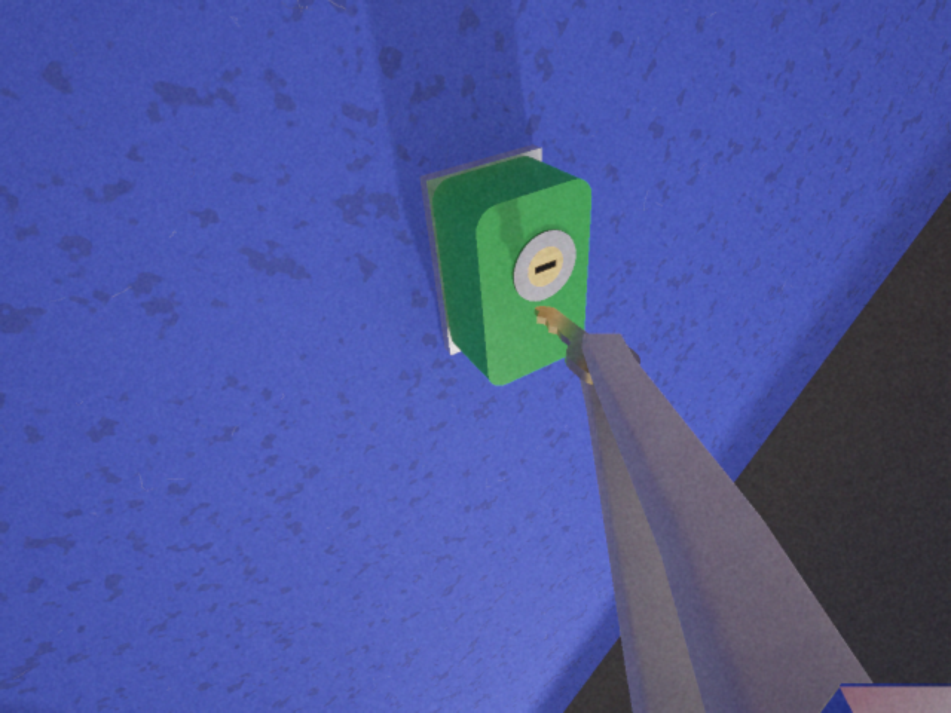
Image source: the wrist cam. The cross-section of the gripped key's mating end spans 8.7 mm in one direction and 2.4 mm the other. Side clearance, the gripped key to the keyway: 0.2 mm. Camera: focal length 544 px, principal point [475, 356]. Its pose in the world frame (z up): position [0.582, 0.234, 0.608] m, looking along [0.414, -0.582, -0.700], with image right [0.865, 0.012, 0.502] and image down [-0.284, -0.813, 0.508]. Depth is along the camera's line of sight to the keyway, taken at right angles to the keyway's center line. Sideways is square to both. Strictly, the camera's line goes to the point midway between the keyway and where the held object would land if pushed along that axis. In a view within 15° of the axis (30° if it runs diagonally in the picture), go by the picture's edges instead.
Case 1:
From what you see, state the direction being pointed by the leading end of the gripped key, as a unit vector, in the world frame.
[0.02, -0.01, -1.00]
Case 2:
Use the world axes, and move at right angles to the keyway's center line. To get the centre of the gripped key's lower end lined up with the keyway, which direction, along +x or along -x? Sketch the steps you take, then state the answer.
Move down in the image ≈ -13.2 mm, along [-0.65, -0.76, 0.00]
Move farther from the camera ≈ -0.5 mm, along [0.76, -0.65, 0.00]
x: -13.2 × -0.65 + -0.5 × 0.76 = 8.2 mm
So: +x
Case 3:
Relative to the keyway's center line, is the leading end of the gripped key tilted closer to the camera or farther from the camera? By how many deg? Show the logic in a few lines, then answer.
If it were straight, the gripped key would be seen about 47° from end-on
It's seen about 46° from end-on
Its tail end leans 47 - 46 = 1° closer to the camera, so its leading end points farther from the camera
So: farther, 1 deg
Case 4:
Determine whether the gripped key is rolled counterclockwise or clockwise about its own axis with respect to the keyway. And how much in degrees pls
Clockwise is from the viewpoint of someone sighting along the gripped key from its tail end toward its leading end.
clockwise, 6 deg
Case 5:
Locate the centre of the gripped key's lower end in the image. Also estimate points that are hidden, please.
[537, 309]
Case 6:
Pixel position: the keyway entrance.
[545, 266]
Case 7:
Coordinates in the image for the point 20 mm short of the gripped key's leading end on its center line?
[574, 338]
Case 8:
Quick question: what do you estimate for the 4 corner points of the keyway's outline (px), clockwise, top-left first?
[534, 267], [556, 259], [556, 266], [534, 274]
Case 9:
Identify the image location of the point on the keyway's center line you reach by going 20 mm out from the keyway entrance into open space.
[583, 291]
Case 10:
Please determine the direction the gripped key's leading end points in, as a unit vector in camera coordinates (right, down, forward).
[-0.49, -0.50, 0.71]
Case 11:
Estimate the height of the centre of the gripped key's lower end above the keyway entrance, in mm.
8.3 mm
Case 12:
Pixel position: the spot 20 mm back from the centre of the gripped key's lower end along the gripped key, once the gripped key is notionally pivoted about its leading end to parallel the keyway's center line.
[575, 338]
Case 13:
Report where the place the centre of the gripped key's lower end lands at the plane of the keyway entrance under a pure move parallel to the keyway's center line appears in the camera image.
[523, 299]
